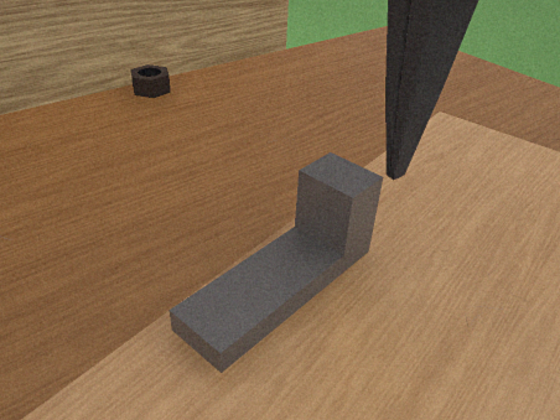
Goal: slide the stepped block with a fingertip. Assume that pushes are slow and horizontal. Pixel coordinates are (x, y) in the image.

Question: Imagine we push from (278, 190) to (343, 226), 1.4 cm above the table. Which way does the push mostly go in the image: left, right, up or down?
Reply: right

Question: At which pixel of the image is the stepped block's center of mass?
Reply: (302, 247)

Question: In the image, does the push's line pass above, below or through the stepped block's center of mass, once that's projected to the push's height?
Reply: Above it

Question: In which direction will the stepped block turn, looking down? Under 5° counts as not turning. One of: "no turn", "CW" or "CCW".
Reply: CW
